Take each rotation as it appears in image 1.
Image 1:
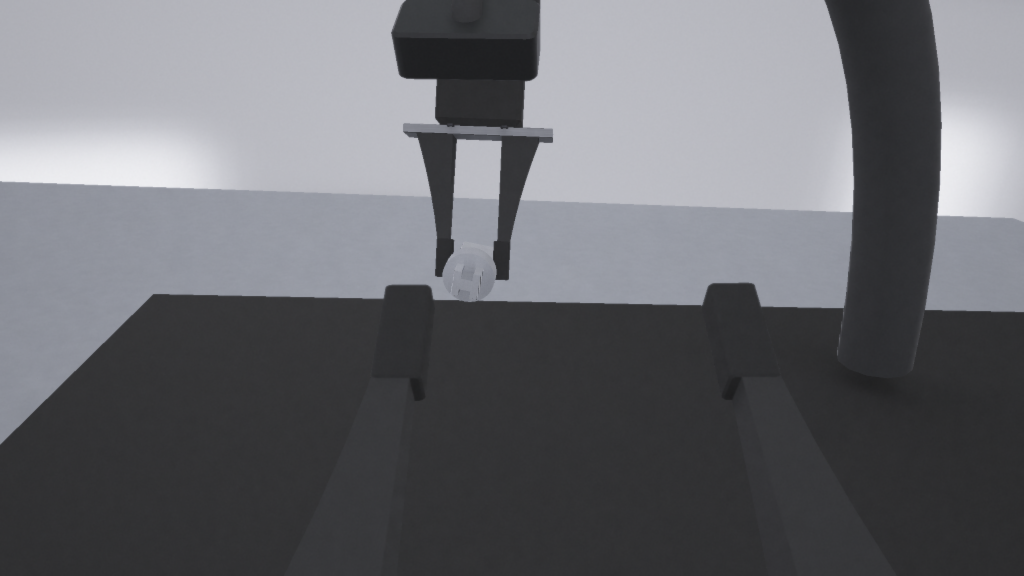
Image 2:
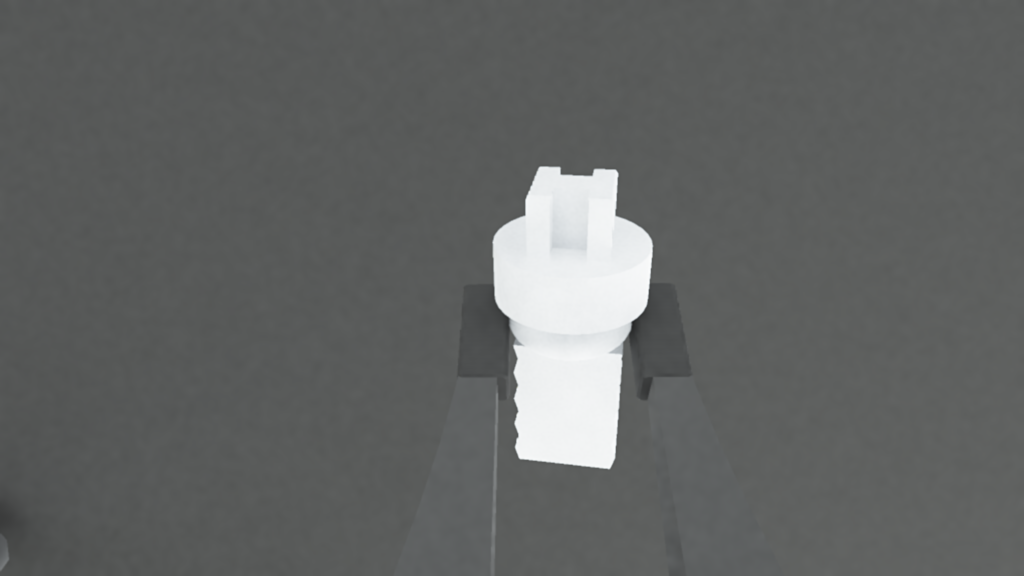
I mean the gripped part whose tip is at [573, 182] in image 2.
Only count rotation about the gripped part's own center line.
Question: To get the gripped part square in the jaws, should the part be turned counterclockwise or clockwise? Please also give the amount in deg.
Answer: Counterclockwise, 9.2°

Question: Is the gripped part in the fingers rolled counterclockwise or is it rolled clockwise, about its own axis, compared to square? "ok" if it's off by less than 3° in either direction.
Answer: Clockwise
